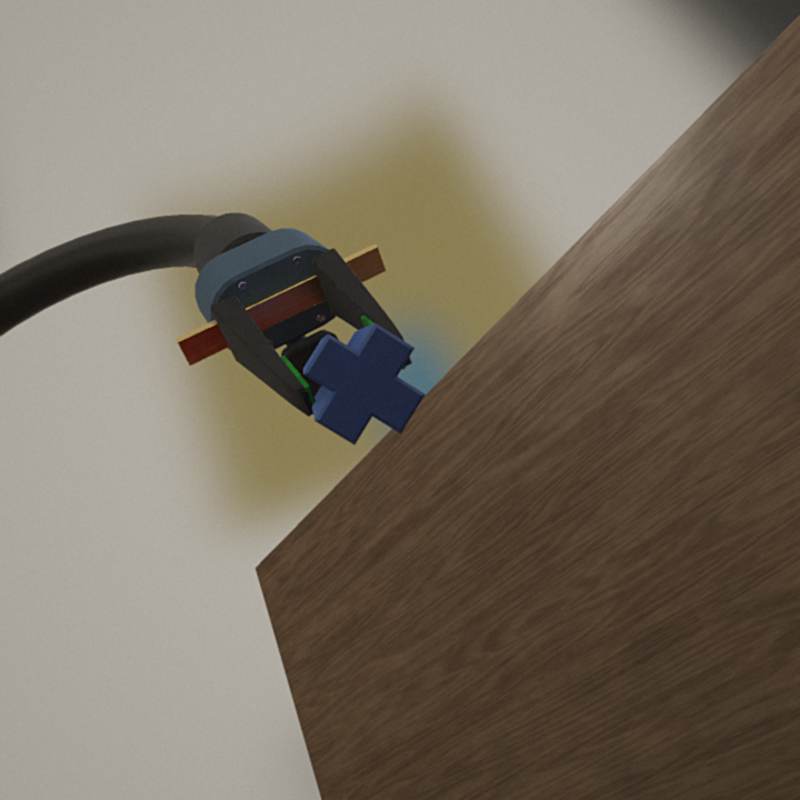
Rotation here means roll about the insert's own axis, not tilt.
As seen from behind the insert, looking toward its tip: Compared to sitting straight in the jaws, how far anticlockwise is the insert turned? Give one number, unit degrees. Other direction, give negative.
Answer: -32
